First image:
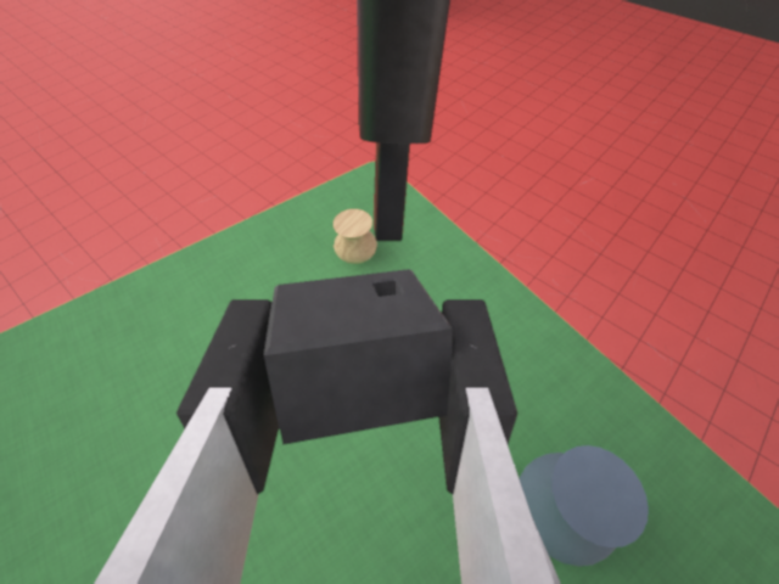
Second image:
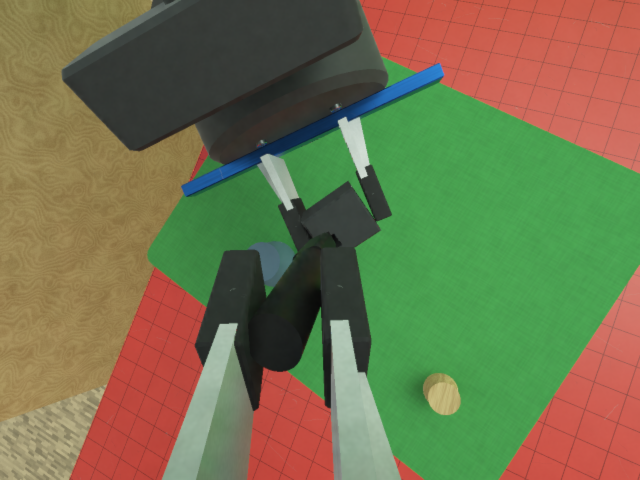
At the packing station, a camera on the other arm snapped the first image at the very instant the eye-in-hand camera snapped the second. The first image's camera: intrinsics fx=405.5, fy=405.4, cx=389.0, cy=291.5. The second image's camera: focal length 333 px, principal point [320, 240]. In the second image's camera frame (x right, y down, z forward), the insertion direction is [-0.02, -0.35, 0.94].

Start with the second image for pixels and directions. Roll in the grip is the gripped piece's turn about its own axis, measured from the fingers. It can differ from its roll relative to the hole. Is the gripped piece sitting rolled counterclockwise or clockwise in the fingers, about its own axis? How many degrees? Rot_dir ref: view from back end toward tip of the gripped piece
counterclockwise, 27°
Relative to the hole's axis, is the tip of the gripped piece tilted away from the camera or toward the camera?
away
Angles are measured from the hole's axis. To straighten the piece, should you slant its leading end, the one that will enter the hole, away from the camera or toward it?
toward
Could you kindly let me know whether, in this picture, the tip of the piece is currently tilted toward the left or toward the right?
The tip is tilted toward the right.
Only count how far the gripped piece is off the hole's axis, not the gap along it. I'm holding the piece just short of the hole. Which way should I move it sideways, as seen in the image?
Right.
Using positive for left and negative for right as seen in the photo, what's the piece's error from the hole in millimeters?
+2.1 mm
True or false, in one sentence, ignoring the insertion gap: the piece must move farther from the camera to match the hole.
True, it must move farther from the camera.
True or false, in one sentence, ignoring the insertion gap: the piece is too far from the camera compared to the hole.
False, it is not too far from the camera.
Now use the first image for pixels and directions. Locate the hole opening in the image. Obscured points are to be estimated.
[387, 287]
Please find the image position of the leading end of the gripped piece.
[387, 231]
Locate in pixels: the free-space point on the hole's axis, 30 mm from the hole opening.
[376, 91]
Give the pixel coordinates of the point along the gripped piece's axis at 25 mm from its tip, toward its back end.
[399, 27]
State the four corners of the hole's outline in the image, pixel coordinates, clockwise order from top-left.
[372, 281], [395, 278], [402, 293], [378, 296]
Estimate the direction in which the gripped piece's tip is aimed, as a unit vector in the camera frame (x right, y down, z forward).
[-0.06, 0.82, 0.57]
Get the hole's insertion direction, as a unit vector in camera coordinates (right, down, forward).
[0.05, 0.91, 0.42]
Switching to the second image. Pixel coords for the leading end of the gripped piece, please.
[328, 240]
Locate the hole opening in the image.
[333, 242]
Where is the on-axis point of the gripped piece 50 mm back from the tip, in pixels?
[303, 286]
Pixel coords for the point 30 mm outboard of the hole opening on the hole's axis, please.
[339, 272]
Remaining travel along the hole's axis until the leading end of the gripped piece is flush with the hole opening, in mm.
11.4 mm
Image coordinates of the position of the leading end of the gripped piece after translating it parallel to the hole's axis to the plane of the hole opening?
[327, 230]
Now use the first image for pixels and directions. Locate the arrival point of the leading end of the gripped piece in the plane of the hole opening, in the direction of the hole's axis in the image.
[390, 301]
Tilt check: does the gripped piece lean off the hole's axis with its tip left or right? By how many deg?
left, 6°
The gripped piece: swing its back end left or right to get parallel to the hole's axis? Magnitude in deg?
left, 6°
